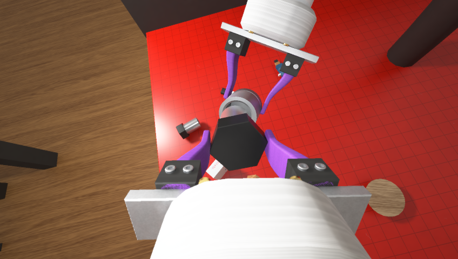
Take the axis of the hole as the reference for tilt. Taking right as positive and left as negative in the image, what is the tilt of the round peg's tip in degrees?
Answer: -19°
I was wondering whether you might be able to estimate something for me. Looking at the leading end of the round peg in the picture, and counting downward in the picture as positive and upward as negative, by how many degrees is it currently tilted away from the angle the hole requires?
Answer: +3°
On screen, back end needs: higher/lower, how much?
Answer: Lower, 3°
